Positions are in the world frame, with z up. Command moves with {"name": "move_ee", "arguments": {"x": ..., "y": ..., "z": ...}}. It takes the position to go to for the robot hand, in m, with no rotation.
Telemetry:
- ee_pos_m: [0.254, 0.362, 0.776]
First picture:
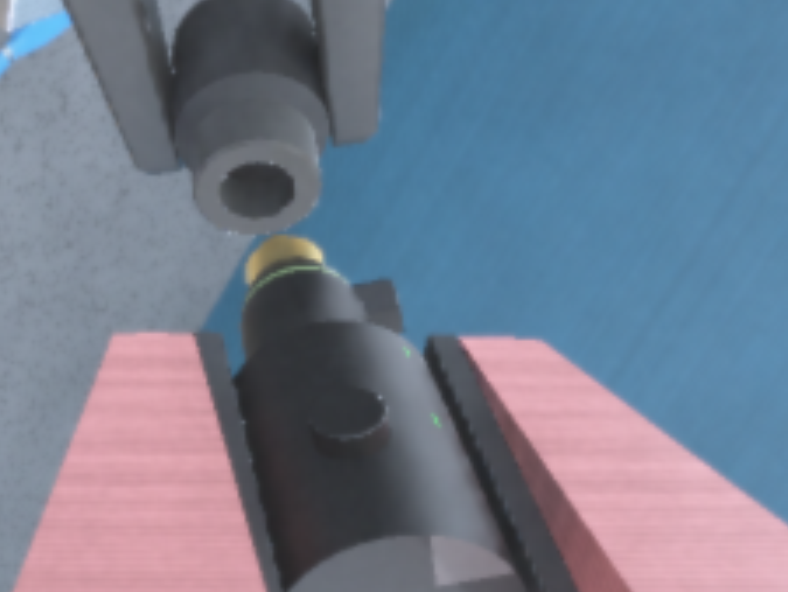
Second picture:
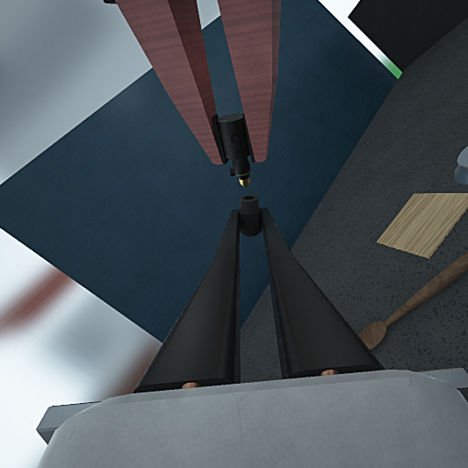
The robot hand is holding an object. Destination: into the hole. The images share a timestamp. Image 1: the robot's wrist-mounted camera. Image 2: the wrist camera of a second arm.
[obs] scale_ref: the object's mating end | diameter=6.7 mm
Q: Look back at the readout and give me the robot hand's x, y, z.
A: [0.254, 0.362, 0.776]
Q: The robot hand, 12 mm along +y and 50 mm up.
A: {"name": "move_ee", "arguments": {"x": 0.254, "y": 0.374, "z": 0.826}}
